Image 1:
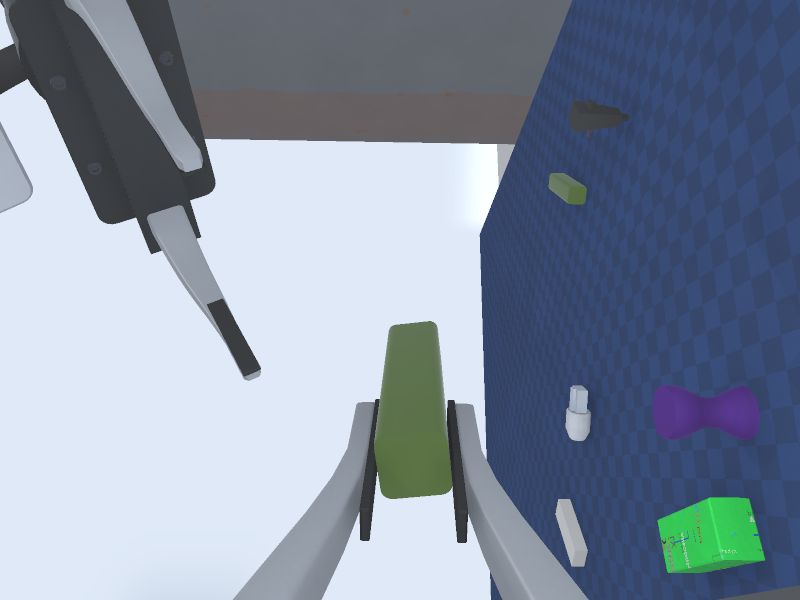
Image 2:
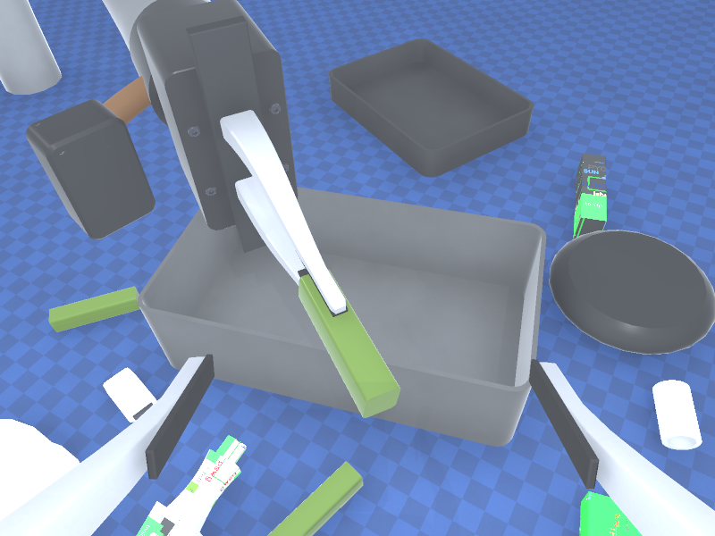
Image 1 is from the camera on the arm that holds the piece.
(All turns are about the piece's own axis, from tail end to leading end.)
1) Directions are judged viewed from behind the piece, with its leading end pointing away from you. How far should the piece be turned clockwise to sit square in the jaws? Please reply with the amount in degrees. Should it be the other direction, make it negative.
7.3

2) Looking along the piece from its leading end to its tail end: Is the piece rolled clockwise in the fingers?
Yes

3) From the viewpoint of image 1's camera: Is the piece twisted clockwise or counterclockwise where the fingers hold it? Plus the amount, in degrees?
Counterclockwise, 7.3°
